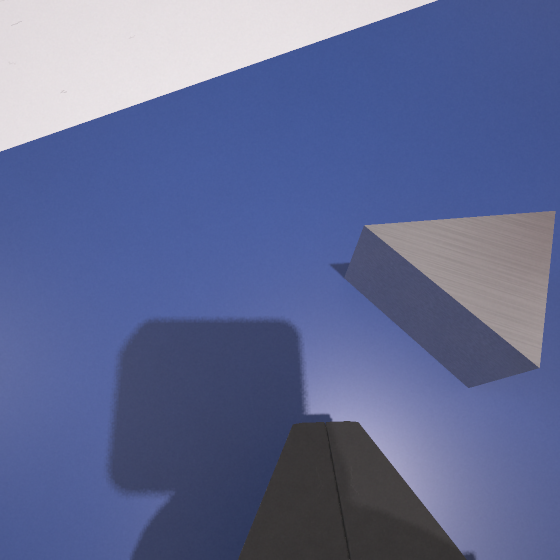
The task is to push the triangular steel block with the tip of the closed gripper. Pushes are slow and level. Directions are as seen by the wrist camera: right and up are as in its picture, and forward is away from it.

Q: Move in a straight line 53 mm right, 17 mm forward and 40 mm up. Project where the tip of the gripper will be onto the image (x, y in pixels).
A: (508, 260)

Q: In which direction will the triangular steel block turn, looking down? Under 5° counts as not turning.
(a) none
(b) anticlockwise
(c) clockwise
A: b

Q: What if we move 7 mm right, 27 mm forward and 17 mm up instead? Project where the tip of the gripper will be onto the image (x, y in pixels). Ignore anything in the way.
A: (337, 337)
